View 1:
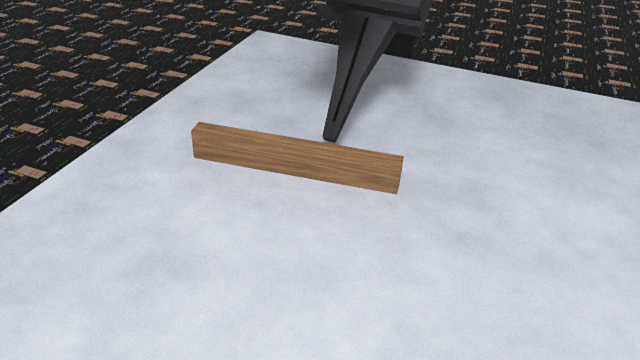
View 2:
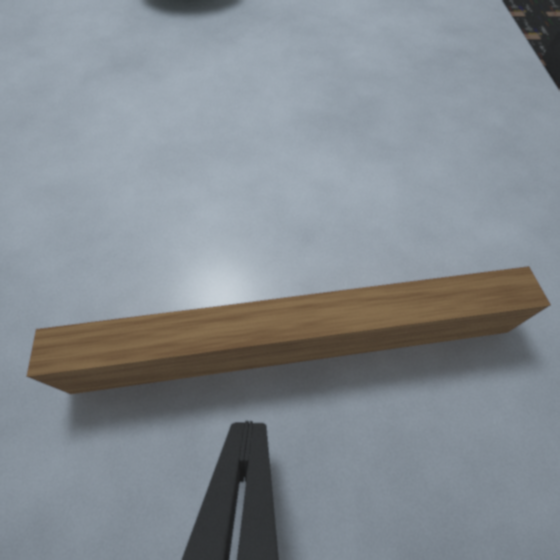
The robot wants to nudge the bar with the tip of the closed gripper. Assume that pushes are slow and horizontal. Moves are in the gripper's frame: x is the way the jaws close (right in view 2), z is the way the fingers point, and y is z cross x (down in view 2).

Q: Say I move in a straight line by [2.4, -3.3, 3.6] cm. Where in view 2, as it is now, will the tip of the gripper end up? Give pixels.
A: [316, 302]

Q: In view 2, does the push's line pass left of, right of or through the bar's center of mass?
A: Through it

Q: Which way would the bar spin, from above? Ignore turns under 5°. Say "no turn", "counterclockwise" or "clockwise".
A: no turn

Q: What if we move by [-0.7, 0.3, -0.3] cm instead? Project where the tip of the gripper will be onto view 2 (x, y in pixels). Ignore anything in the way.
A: [228, 442]
